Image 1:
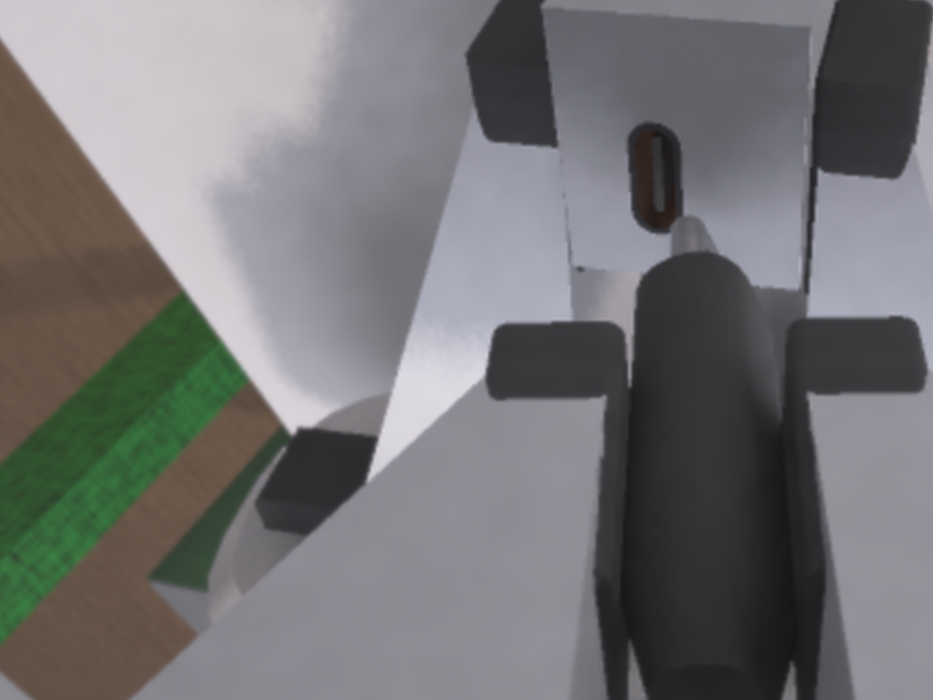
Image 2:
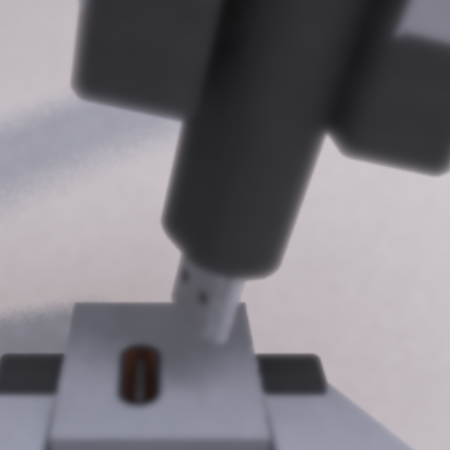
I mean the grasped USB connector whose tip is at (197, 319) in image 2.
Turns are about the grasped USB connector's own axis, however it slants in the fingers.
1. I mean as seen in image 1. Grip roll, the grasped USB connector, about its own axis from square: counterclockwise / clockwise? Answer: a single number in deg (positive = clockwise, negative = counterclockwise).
-23
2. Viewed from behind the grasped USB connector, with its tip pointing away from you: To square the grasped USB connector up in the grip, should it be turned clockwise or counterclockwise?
clockwise
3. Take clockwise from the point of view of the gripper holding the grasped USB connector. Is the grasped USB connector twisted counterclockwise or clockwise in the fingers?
counterclockwise
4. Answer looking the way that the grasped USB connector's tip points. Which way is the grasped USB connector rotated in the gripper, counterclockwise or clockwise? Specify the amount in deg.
counterclockwise, 23 deg
